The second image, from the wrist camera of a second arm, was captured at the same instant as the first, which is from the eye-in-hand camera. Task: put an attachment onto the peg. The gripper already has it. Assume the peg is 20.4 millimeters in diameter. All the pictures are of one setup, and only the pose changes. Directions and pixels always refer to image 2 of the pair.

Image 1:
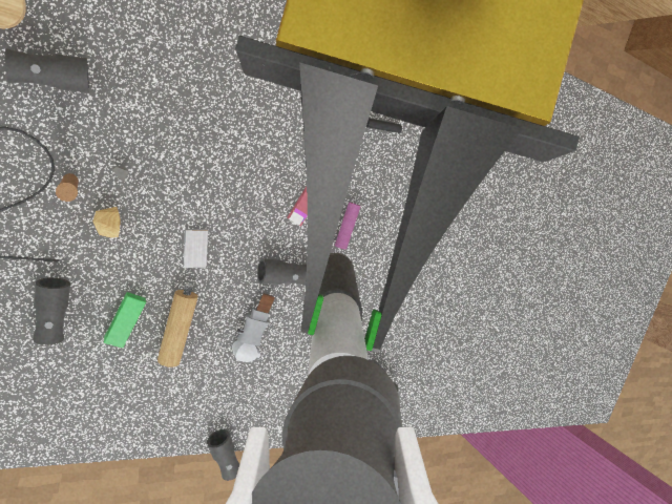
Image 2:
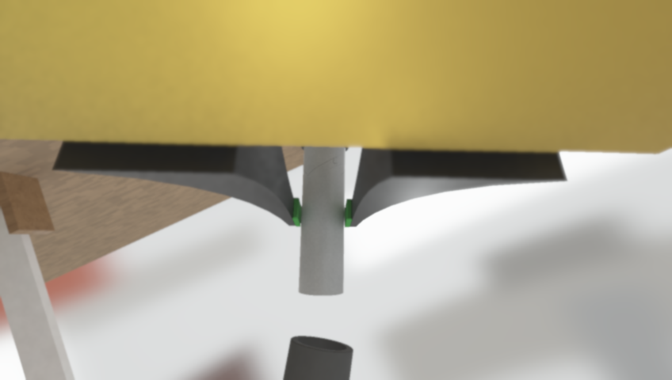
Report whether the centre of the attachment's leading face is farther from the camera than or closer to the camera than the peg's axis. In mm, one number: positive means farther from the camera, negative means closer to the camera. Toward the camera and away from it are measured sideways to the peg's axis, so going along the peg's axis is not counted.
-4
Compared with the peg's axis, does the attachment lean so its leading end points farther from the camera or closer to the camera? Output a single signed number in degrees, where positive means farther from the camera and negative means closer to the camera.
7.4
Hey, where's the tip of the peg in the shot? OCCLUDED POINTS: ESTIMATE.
(321, 291)

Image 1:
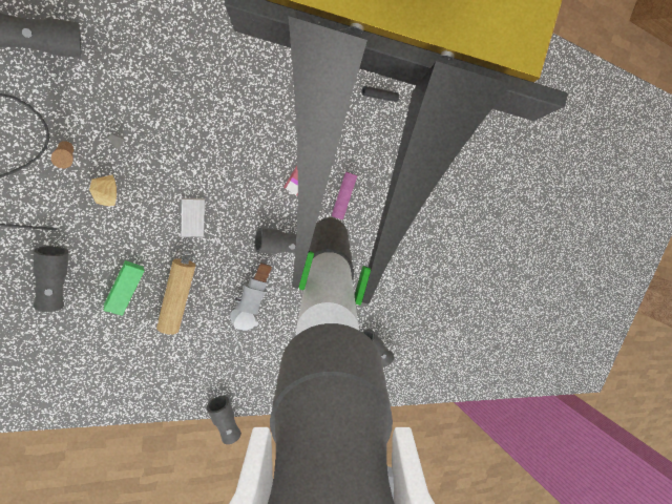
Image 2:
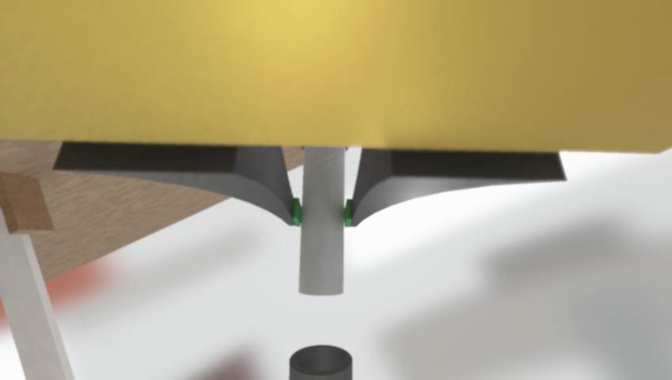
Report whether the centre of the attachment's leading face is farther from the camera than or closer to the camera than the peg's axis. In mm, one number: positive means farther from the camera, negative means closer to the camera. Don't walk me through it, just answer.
-2
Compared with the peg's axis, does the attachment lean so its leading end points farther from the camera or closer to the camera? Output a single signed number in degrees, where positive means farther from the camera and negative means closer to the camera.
-5.1
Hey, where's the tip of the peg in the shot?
(321, 291)

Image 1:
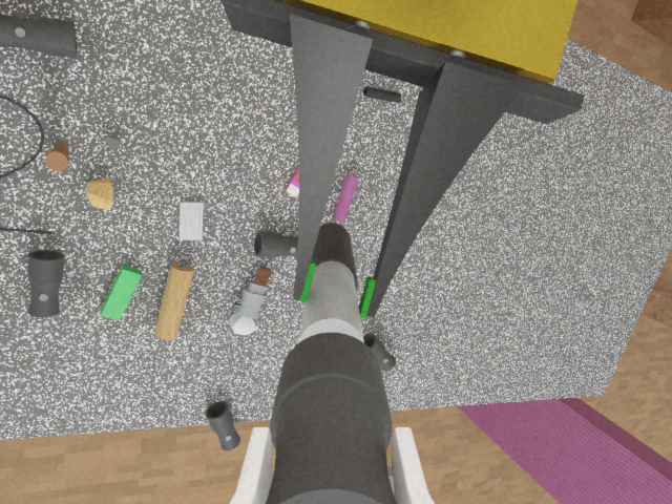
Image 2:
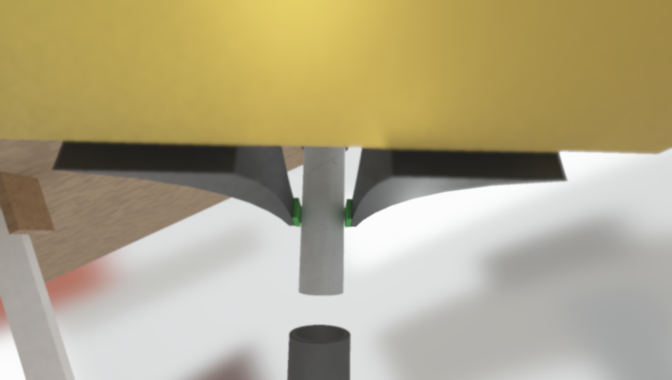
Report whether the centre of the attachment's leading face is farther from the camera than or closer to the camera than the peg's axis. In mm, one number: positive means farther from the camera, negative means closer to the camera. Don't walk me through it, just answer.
0
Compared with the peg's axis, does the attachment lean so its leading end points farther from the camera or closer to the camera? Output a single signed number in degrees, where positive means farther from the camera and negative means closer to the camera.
0.0
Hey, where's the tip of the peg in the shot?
(321, 291)

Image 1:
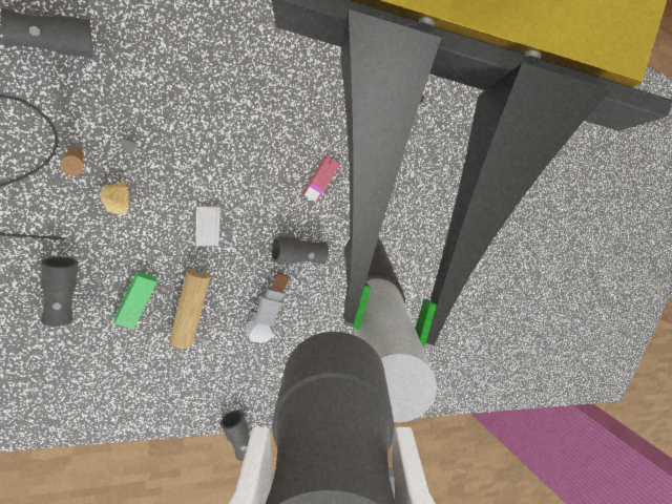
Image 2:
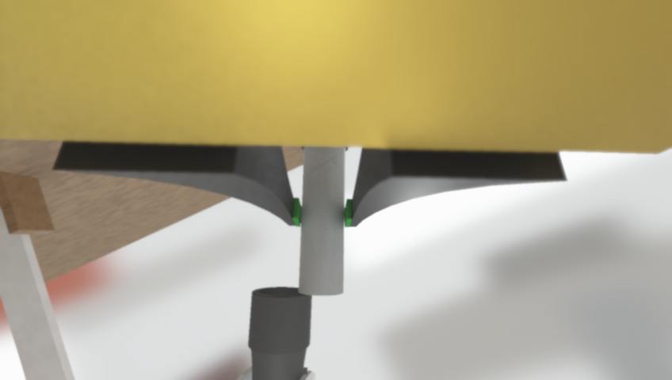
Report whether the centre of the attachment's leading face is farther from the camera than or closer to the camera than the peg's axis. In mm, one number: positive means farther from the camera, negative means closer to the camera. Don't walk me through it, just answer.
3
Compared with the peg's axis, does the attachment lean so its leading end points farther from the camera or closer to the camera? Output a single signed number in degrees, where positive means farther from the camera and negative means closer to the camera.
-0.4
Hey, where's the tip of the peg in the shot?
(321, 291)

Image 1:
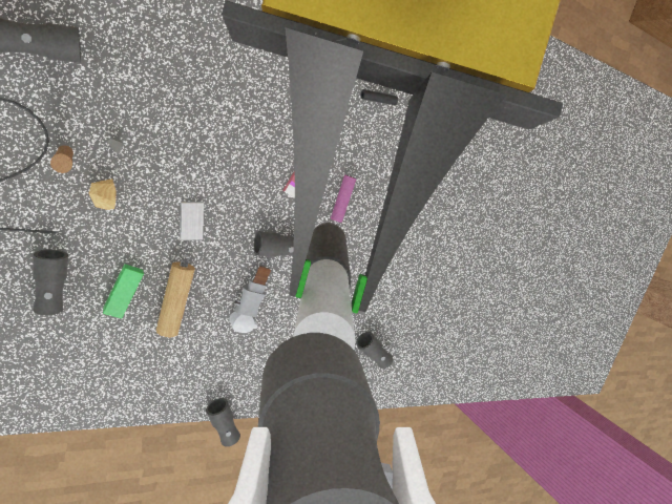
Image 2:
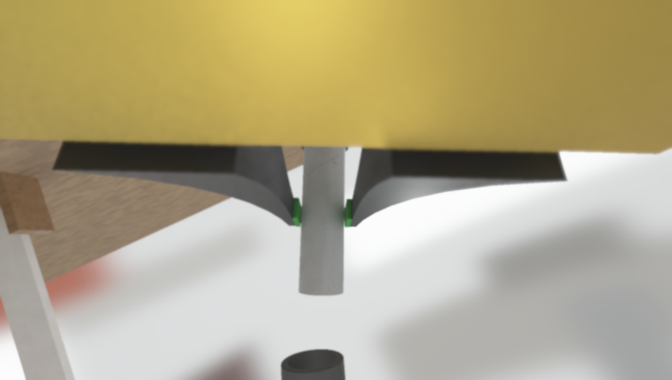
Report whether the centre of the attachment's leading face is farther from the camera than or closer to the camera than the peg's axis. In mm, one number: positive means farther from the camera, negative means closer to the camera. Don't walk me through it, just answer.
-1
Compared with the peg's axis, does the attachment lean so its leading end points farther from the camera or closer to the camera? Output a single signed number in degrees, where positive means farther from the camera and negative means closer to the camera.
1.8
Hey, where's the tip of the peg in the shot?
(321, 291)

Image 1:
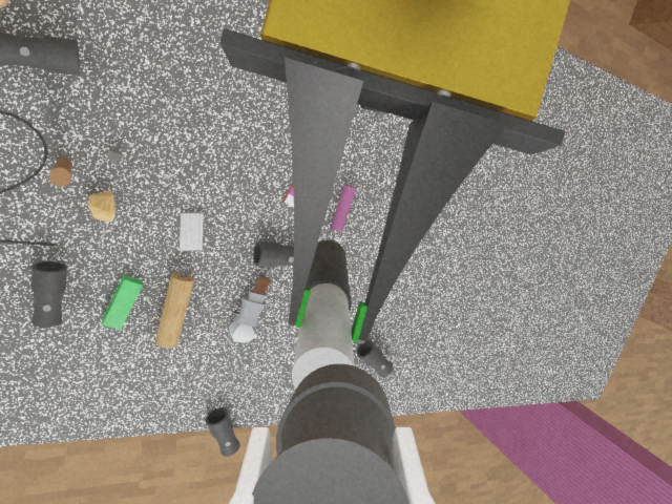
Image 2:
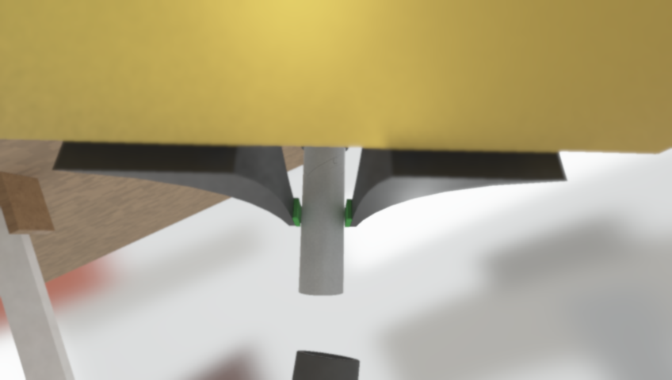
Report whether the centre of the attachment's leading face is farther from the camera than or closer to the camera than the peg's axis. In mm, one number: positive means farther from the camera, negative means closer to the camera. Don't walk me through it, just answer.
-4
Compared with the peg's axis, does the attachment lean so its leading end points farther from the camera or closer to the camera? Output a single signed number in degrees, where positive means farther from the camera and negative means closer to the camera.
15.2
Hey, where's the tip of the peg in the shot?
(321, 291)
